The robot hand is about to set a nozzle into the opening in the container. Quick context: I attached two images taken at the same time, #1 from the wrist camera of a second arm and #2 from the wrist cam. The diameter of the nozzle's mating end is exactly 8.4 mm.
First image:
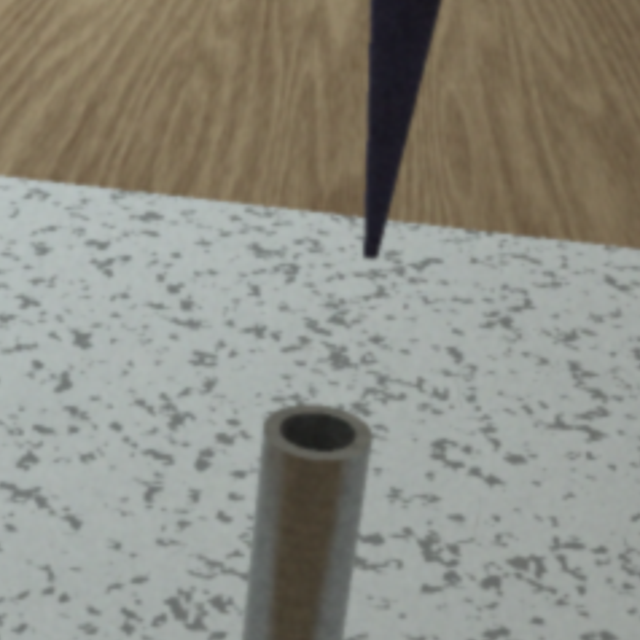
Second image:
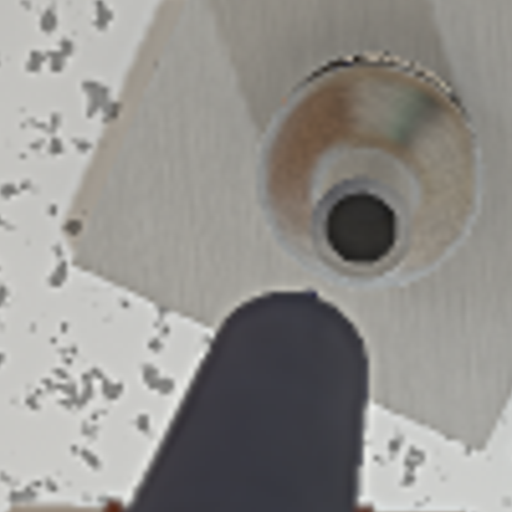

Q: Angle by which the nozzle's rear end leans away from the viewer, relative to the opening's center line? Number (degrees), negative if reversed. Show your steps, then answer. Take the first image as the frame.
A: If it were straight, the nozzle would be seen about 67° from end-on
It's seen about 67° from end-on
Its rear end leans 67 - 67 = 0°
Answer: 0
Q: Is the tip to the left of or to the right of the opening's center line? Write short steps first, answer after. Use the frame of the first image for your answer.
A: Tip at (370, 256), opening at (317, 431)
Gap along the axis ≈ 20.2 mm
Pushed straight in, it lands at (349, 410)
Its miss has a component of 28.8 px to the right
Scale that way ≈ 8.41 px/mm
Offset = 28.8 / 8.41 = 3.4 mm
Answer: Right
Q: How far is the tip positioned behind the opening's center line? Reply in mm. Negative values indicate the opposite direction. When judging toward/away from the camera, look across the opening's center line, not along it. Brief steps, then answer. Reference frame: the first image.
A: Tip at (370, 256), opening at (317, 431)
Gap along the axis ≈ 20.2 mm
Pushed straight in, it lands at (349, 410)
Its miss has a component of 25.1 px away from the viewer
Scale that way ≈ 4.13 px/mm
Offset = 25.1 / 4.13 = 6.1 mm
Answer: 6.1
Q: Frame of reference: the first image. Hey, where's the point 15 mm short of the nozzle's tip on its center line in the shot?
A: (388, 128)
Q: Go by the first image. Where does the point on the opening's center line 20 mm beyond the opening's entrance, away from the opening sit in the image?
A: (337, 276)
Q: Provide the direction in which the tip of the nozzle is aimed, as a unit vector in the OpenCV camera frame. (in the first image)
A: [-0.05, 0.84, 0.53]
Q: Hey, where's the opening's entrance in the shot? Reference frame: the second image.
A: (361, 228)
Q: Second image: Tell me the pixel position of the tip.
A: (309, 295)
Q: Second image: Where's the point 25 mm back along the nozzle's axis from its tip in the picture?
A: (295, 345)
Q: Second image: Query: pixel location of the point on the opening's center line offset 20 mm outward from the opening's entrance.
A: (357, 256)
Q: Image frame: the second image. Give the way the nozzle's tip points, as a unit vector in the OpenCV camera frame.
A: [0.03, -0.20, 0.98]
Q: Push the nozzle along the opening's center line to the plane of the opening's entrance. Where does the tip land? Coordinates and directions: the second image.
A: (318, 263)
